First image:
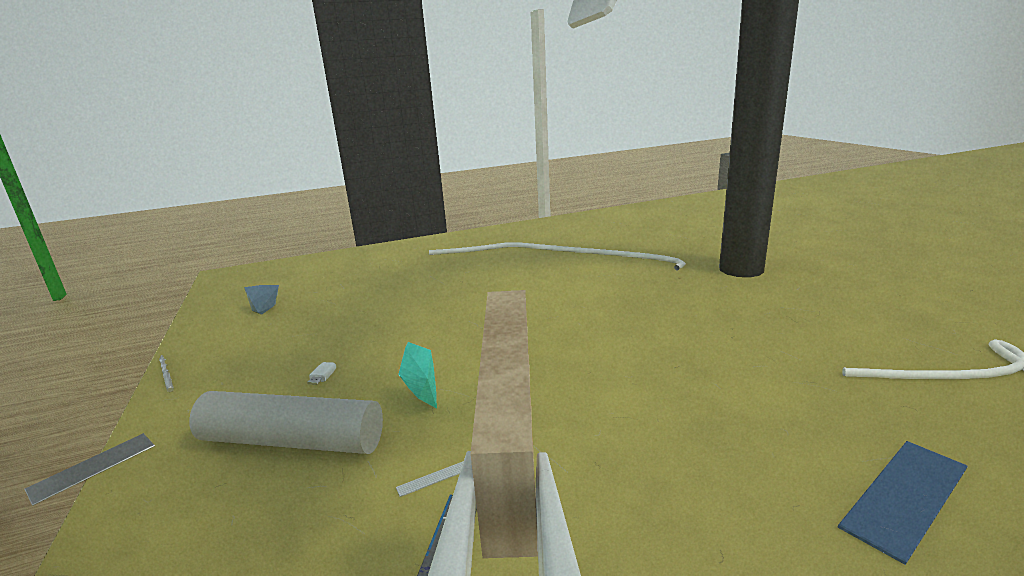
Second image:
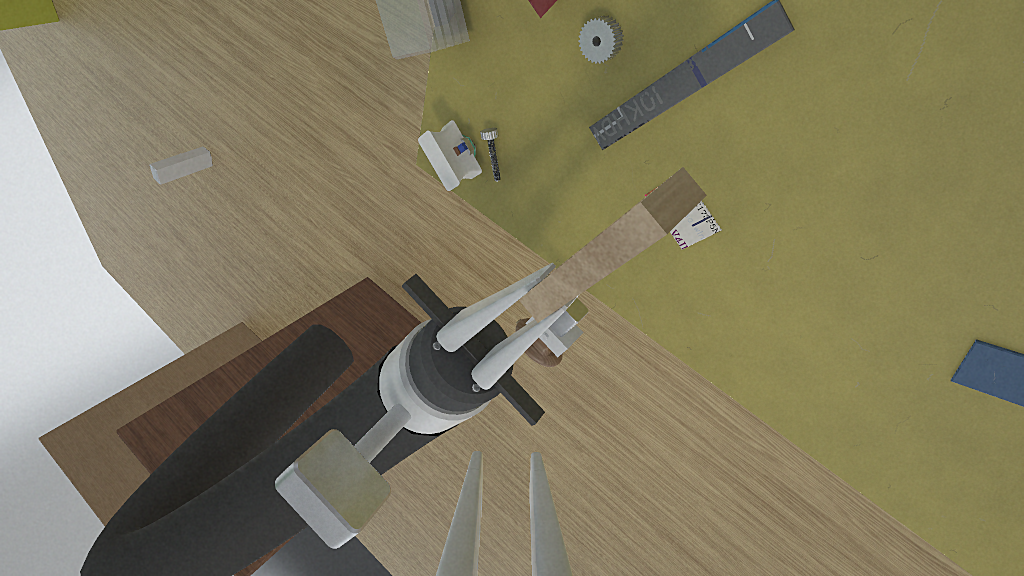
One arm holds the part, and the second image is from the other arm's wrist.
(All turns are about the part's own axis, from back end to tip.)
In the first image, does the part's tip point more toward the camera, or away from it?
Away

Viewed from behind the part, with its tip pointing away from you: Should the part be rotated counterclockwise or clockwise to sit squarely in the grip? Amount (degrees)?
4° clockwise
